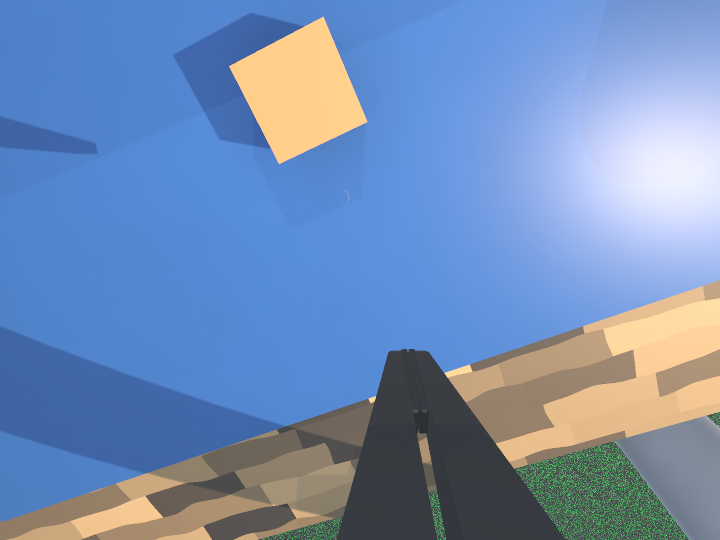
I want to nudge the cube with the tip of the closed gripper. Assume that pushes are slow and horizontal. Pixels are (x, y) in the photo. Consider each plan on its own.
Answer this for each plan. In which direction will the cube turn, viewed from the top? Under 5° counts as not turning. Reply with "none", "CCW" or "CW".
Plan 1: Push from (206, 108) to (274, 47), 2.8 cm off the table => CW
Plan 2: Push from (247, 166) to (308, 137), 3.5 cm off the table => CCW
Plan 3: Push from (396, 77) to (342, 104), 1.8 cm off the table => CW
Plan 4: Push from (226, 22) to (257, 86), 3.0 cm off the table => CCW
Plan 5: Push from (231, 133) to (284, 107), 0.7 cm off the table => none
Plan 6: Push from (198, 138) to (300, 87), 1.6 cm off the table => CW
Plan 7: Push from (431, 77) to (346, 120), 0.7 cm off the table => CW
